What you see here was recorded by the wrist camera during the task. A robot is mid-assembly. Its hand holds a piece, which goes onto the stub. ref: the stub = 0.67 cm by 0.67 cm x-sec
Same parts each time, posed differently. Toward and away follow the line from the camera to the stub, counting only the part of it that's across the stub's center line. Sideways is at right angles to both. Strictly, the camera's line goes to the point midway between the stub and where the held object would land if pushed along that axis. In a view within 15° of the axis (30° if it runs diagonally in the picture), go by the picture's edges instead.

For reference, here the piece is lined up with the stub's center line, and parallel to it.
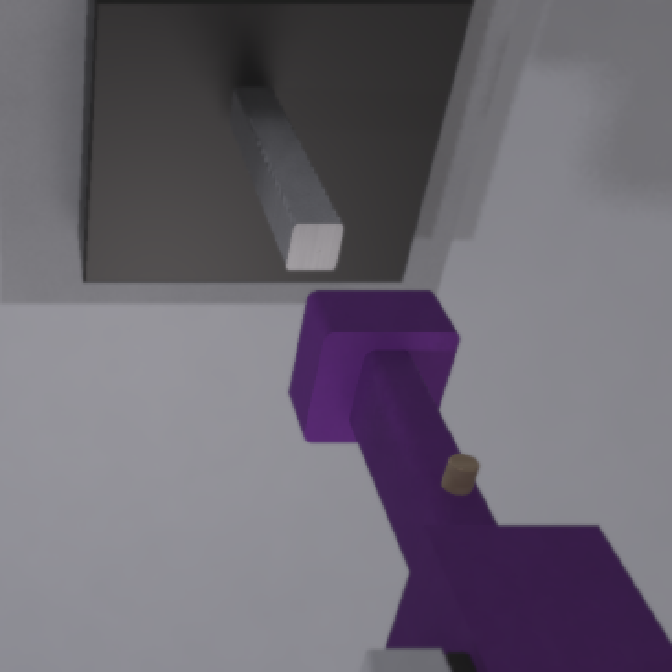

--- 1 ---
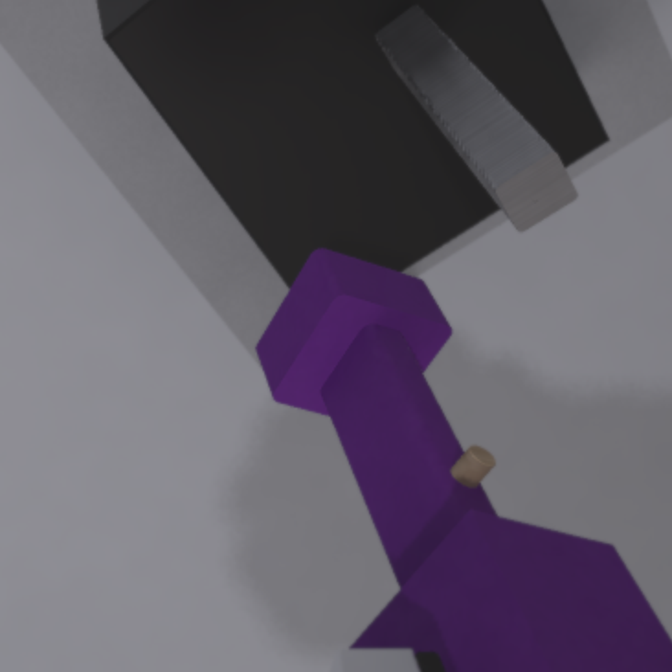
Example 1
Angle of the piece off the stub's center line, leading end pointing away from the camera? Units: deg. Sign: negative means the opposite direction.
-5
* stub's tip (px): (537, 193)
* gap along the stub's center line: 1.2 mm

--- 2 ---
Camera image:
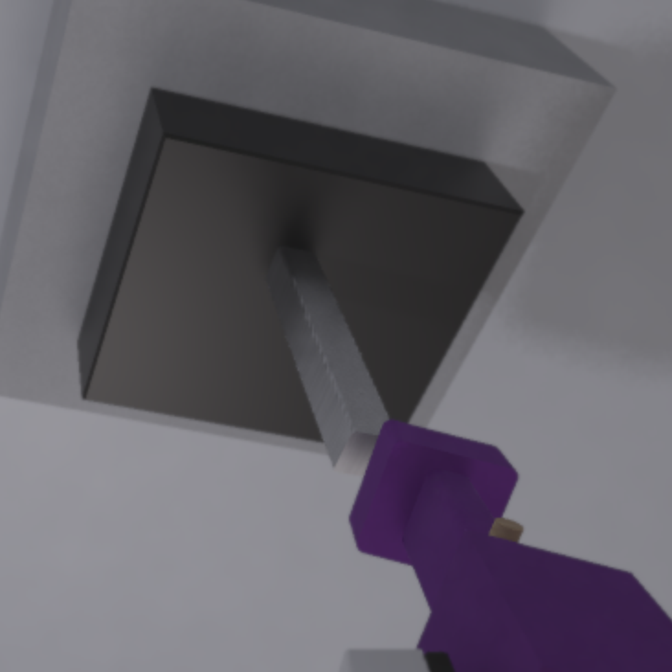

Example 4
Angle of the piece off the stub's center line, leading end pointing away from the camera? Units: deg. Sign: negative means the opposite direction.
+22
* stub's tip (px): (366, 455)
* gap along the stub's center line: 7.2 mm

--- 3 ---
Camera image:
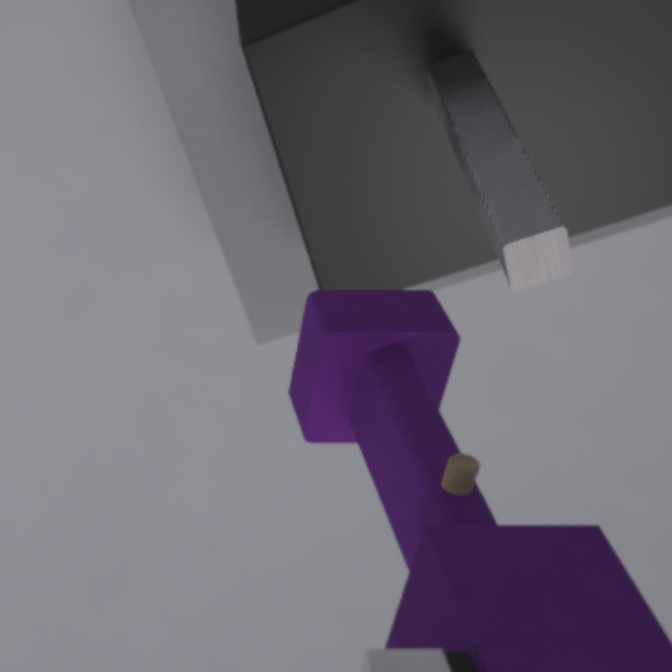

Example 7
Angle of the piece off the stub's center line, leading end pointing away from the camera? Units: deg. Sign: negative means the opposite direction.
0
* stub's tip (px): (538, 260)
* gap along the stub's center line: 6.9 mm

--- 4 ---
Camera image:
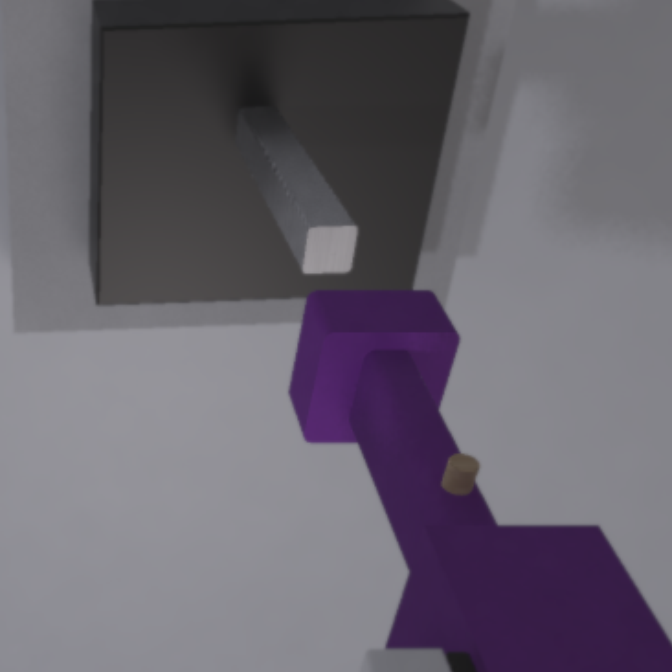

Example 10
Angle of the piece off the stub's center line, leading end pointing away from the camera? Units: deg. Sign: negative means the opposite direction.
-2

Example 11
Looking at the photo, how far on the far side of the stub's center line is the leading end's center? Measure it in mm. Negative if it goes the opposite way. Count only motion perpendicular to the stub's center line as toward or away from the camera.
-1.9
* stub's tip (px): (329, 250)
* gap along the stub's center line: 26.8 mm

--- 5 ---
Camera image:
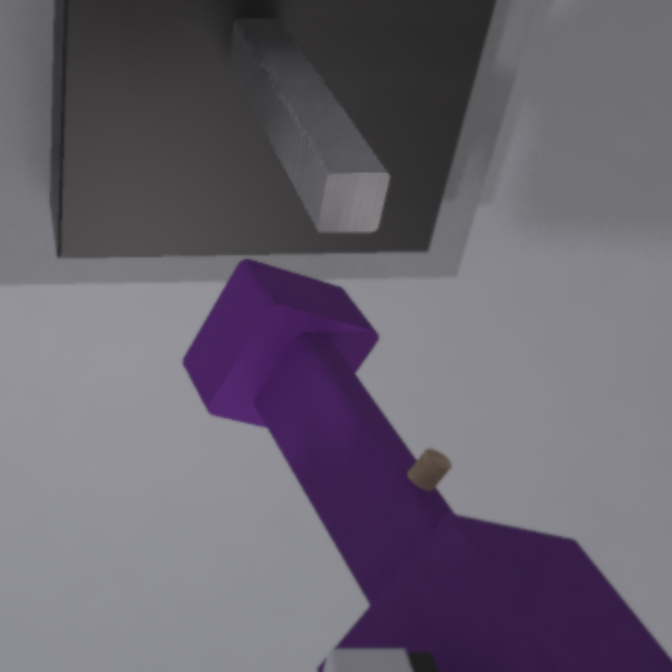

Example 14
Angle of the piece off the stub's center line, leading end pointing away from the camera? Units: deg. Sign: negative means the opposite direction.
-7

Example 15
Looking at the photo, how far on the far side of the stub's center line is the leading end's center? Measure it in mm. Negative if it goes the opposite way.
+7.7
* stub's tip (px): (352, 203)
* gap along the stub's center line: 1.4 mm

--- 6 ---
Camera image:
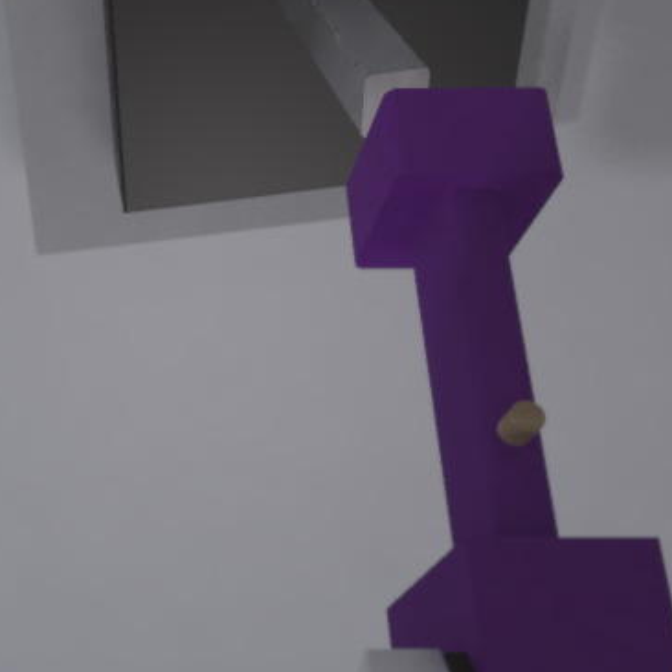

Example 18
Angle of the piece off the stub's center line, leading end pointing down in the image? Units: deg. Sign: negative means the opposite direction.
-29

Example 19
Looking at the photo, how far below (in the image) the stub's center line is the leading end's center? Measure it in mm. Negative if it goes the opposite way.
-1.9
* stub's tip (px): (394, 103)
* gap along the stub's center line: 15.2 mm

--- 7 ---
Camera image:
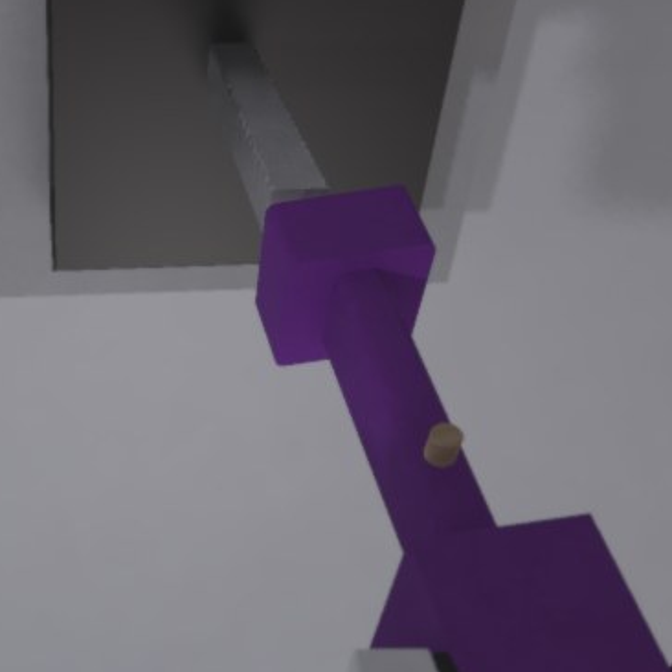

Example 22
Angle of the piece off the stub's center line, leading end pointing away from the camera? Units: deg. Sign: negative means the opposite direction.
-15

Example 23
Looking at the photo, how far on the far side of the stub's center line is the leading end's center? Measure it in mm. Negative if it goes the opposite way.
-0.6
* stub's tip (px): (297, 216)
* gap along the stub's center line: 10.2 mm
